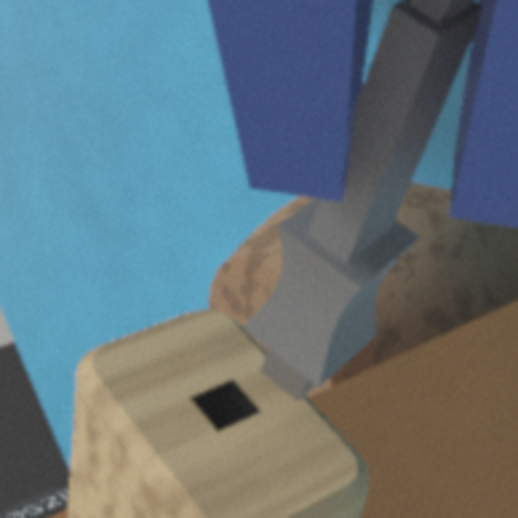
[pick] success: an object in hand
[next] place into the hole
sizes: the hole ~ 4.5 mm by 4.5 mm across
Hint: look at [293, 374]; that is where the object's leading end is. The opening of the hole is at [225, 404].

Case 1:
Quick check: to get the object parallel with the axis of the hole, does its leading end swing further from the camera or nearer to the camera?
Nearer
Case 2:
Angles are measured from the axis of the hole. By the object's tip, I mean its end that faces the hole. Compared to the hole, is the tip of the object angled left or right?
Left.
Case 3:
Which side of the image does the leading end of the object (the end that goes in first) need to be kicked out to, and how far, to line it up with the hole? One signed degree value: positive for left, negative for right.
-7°
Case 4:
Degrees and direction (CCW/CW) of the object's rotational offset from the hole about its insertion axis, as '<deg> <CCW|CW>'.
17 CCW
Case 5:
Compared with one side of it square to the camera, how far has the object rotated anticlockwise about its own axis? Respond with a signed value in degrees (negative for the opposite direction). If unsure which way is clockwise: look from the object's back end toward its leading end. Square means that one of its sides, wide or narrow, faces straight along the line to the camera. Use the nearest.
-21
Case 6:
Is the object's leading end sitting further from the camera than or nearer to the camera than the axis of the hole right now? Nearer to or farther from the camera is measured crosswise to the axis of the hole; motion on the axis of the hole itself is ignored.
Further
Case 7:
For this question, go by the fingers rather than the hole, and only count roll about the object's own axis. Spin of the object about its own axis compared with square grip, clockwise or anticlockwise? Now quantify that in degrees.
Clockwise, 29°
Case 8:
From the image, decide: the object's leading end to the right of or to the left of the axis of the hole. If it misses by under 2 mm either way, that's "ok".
Right
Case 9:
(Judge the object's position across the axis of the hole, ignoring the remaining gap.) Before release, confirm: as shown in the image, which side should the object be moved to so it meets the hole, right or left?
Left
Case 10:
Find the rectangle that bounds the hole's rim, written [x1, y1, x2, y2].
[189, 378, 262, 432]
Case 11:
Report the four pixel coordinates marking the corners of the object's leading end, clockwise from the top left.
[259, 372], [289, 347], [326, 376], [297, 402]
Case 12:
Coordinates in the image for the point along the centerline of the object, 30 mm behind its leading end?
[397, 113]
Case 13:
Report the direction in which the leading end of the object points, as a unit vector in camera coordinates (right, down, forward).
[-0.31, 0.75, 0.58]
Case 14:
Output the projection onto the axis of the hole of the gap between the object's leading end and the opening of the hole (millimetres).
2.4 mm
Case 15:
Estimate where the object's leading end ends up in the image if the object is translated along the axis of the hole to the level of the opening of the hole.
[289, 393]
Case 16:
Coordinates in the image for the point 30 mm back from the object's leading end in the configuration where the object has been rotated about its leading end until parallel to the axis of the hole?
[352, 85]
